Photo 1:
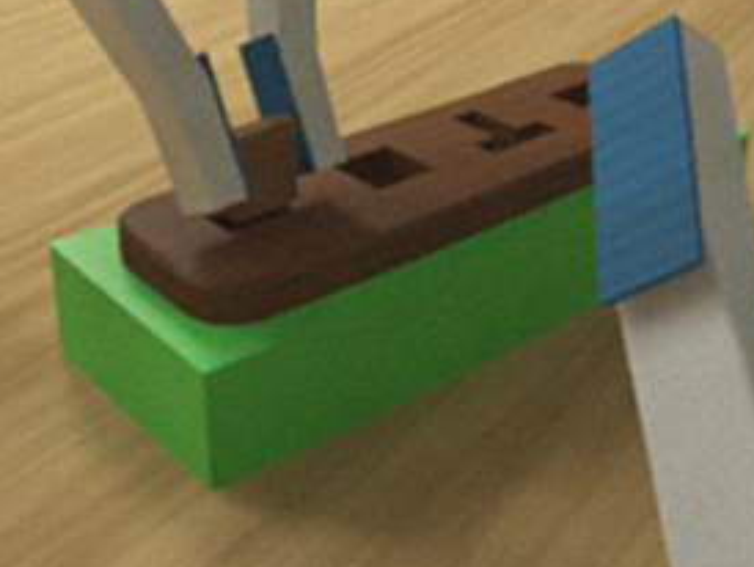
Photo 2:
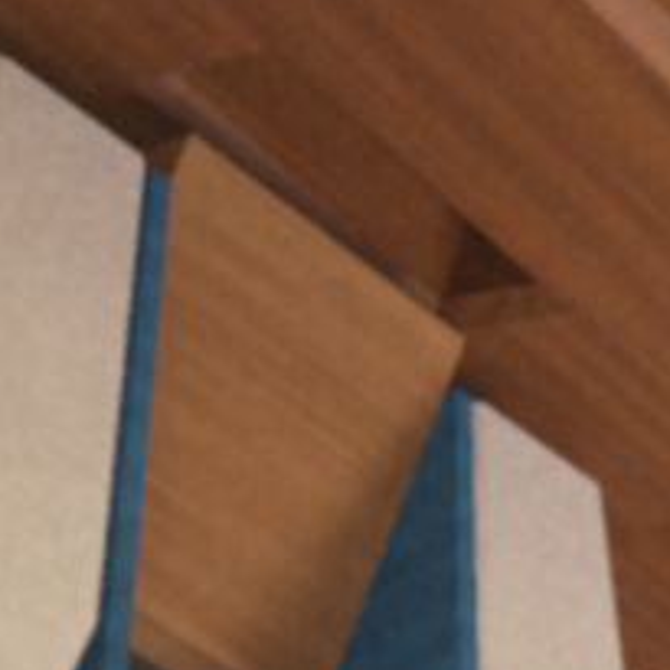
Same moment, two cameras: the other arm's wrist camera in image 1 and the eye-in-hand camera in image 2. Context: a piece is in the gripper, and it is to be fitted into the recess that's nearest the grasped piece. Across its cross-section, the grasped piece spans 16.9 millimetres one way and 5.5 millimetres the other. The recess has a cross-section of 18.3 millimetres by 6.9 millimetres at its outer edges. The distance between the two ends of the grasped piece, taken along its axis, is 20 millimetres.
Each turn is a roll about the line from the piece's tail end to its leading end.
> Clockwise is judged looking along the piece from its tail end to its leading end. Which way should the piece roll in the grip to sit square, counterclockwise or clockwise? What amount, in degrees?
clockwise, 0.1°
